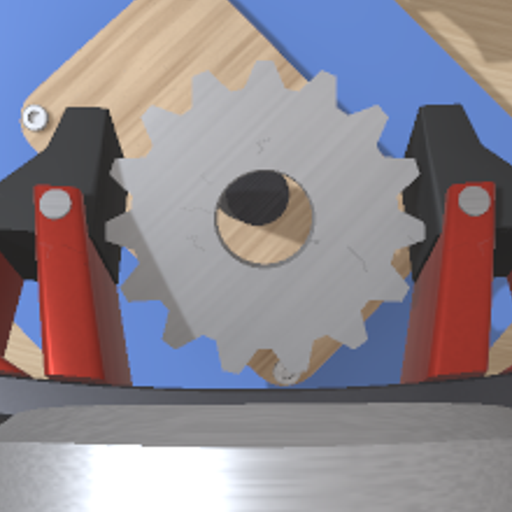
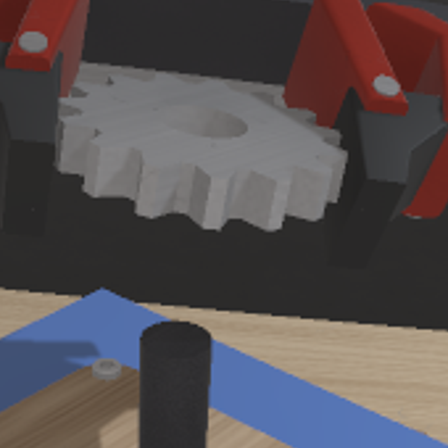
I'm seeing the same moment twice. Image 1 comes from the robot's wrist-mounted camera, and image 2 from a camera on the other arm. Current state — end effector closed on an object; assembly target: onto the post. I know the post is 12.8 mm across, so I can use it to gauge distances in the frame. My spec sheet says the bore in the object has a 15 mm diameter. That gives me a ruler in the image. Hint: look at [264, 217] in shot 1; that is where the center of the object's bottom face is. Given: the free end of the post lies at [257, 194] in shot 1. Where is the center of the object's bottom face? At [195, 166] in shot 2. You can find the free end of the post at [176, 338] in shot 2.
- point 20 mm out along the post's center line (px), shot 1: [271, 194]
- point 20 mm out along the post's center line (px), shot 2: [179, 236]
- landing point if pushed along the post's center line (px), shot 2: [189, 328]
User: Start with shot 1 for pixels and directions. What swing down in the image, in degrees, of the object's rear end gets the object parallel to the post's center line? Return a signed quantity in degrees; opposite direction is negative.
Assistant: 0
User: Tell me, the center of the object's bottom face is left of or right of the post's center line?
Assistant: left
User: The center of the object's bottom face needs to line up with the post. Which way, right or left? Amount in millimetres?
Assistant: right, 3 mm
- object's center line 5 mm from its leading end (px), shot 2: [200, 138]
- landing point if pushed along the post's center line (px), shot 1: [245, 212]
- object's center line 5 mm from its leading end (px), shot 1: [264, 218]
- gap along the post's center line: 31 mm
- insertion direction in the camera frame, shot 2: [-0.01, 0.90, 0.44]
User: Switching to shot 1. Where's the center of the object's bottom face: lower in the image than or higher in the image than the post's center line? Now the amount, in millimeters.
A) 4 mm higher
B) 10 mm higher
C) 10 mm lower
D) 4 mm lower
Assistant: D
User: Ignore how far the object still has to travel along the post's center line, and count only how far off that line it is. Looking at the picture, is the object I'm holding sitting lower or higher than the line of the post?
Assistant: lower
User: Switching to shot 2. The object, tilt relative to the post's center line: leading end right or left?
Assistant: left
